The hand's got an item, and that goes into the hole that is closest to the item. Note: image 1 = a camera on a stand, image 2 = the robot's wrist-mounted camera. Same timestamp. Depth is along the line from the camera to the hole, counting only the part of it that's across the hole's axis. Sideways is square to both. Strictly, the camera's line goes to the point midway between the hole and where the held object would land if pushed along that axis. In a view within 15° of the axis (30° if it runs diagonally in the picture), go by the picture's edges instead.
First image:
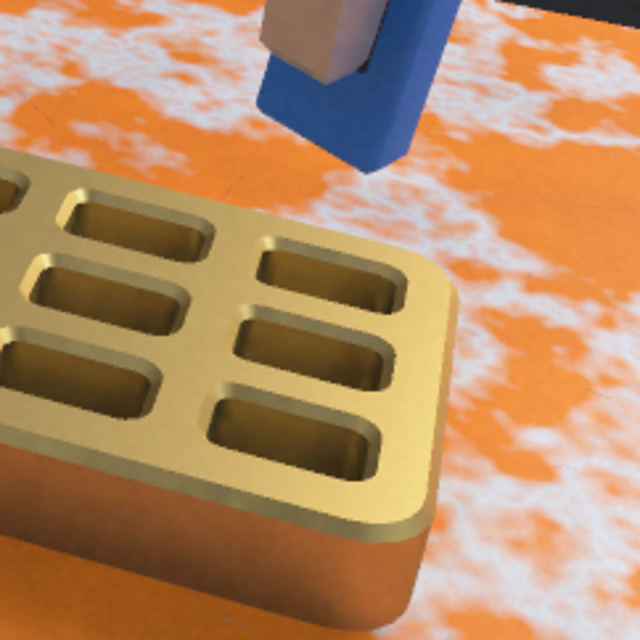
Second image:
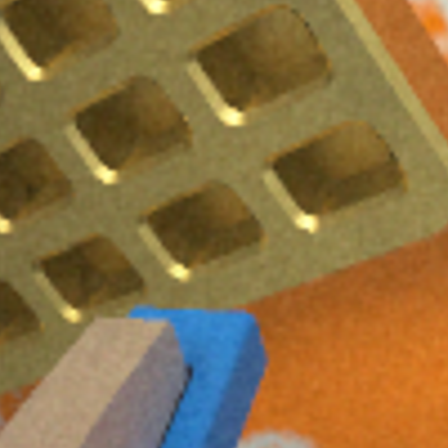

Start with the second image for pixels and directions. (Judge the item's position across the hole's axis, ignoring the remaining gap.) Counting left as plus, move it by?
-4.1 mm
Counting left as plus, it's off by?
4.1 mm
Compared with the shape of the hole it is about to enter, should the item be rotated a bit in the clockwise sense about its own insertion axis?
No
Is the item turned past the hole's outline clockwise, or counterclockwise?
clockwise
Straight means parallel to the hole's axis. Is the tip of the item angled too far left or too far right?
Too far left
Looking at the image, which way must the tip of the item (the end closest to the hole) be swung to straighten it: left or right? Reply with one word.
right
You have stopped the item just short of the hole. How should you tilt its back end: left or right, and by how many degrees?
Left, 4.8°
